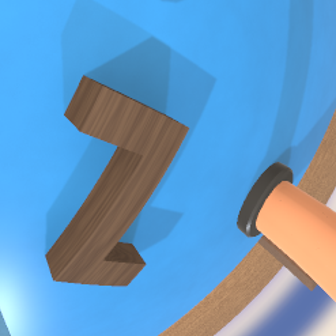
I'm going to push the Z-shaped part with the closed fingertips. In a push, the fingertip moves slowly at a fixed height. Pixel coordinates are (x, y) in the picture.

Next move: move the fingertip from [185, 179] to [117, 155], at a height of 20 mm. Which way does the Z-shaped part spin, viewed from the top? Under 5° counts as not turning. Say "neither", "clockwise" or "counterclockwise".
counterclockwise
